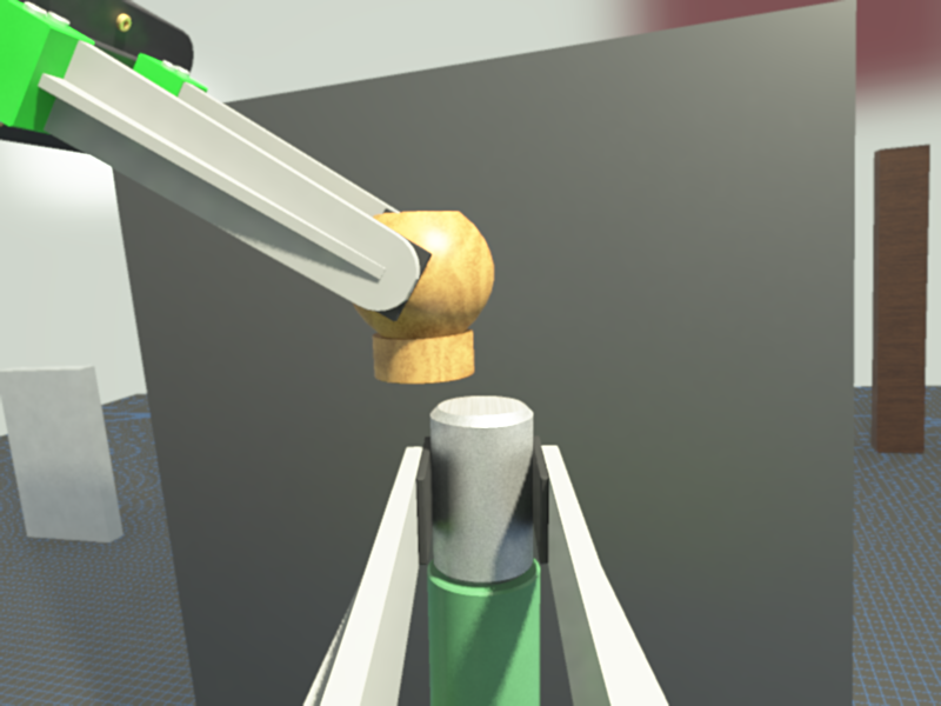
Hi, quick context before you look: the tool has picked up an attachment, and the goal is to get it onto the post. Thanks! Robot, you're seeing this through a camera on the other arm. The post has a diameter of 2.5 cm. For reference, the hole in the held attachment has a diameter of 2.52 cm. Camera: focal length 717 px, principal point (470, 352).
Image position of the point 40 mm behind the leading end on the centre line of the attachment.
(418, 238)
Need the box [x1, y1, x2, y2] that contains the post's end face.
[438, 396, 524, 416]
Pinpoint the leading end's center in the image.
(424, 374)
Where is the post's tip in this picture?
(481, 405)
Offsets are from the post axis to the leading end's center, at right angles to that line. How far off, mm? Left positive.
15.1 mm
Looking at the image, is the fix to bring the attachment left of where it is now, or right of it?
The fix is to bring it right.
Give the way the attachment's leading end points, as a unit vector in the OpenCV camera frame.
[0.04, 0.99, 0.16]
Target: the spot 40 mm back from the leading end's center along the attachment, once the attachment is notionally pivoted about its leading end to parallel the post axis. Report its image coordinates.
(421, 238)
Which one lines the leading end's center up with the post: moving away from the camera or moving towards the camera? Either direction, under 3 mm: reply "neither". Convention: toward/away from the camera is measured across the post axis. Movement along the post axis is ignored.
Towards
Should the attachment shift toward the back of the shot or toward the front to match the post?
Toward the front
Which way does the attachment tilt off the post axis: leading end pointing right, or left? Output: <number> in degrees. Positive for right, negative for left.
1
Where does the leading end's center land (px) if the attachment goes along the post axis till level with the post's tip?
(424, 375)
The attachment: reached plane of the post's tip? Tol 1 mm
Yes
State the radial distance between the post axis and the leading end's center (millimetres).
43.2 mm
